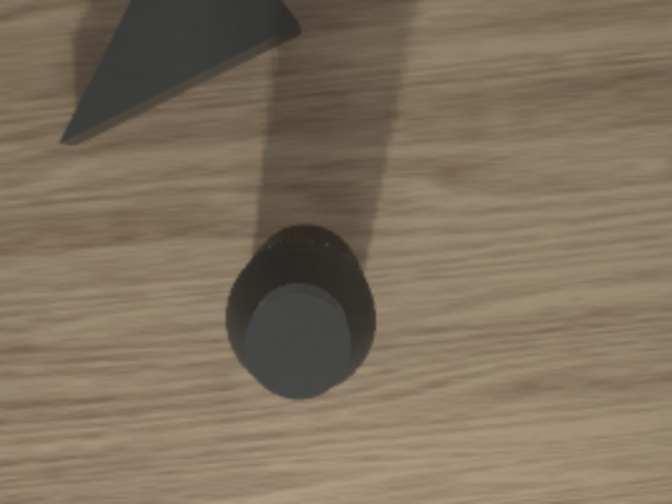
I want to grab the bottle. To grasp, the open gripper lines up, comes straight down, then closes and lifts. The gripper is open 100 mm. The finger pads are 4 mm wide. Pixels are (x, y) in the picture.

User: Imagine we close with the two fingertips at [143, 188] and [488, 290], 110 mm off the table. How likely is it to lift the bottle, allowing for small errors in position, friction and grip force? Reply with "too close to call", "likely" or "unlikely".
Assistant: unlikely
